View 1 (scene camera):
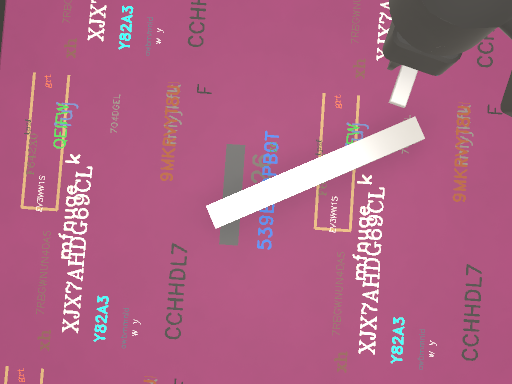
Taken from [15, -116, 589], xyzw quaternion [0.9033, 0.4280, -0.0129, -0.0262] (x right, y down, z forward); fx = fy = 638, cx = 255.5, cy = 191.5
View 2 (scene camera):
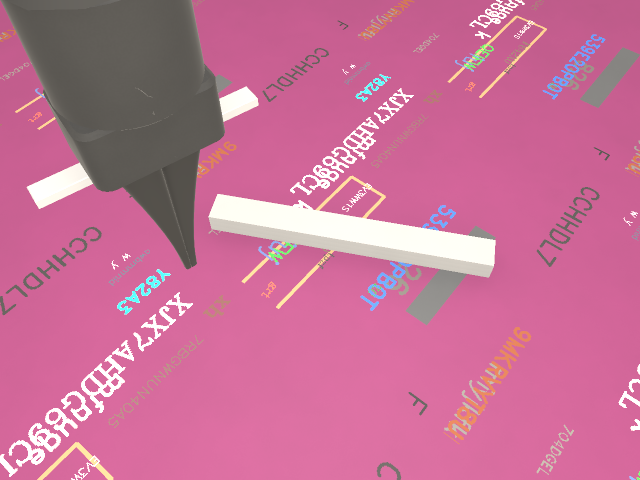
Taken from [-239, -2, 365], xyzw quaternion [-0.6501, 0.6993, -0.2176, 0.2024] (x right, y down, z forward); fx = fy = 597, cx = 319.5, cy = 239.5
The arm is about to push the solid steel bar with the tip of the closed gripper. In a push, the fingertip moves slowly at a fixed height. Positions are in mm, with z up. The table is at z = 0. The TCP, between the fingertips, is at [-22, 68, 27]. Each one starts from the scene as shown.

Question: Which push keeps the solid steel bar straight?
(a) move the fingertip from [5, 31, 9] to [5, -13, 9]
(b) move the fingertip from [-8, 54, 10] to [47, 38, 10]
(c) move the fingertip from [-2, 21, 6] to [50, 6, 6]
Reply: (a)
